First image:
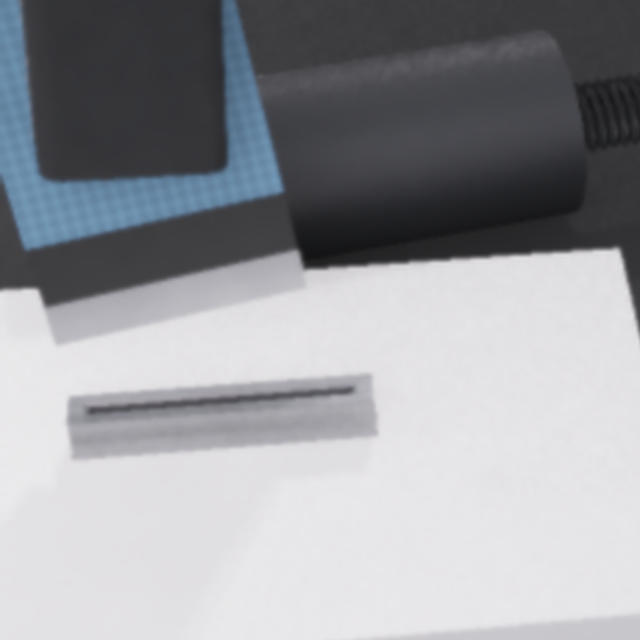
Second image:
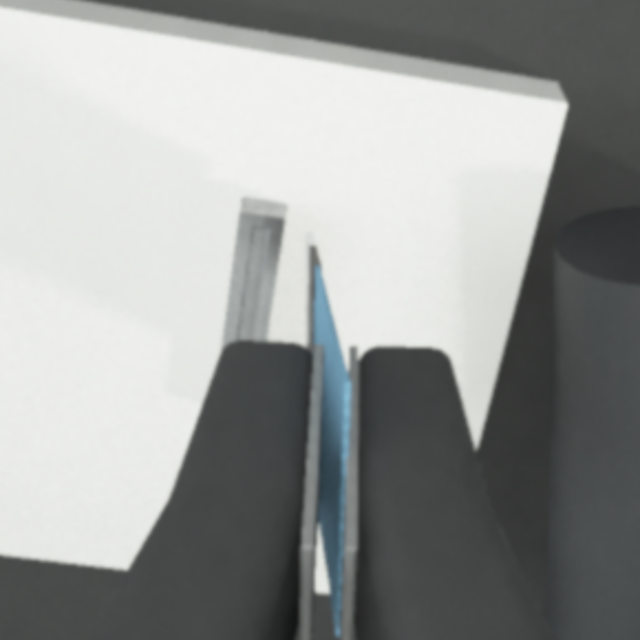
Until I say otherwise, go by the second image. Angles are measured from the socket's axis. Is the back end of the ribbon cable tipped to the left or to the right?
right

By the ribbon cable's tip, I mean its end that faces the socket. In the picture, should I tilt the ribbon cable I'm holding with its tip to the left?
No

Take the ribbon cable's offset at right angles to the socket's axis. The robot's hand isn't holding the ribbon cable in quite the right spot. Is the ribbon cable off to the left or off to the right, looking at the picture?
It's off to the right.

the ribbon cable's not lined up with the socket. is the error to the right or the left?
to the right

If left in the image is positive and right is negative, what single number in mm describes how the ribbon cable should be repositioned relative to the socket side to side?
+6.8 mm

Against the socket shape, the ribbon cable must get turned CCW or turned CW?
CW

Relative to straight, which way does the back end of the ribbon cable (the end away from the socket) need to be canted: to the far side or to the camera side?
Far side

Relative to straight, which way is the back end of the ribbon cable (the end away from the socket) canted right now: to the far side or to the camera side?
Camera side

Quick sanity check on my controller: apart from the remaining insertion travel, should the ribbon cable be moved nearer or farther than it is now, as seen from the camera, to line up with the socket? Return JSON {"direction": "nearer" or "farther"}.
{"direction": "farther"}
